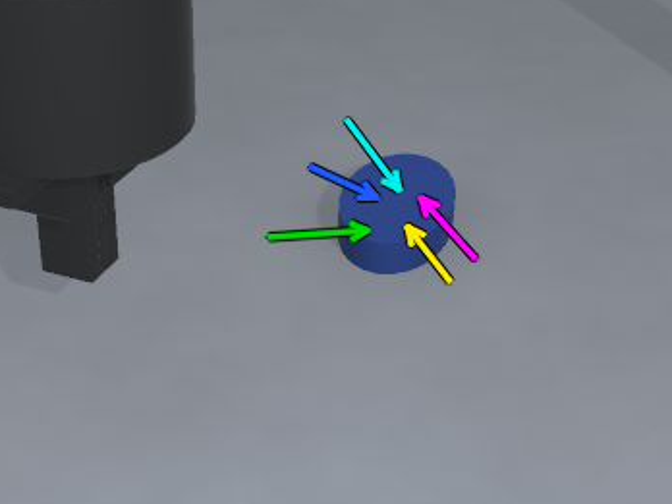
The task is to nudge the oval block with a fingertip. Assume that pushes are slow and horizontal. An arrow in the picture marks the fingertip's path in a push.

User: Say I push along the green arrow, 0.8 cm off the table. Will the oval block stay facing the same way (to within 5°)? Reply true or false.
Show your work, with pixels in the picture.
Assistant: The push goes from (269, 237) to (367, 230).
In the picture, it goes mostly right.
The center of mass is at (396, 210). Projected to the push's height, it's at (397, 205).
The push's line passes below the center of mass.
Pushing right, below the center of mass, turns it counterclockwise.
Answer: false
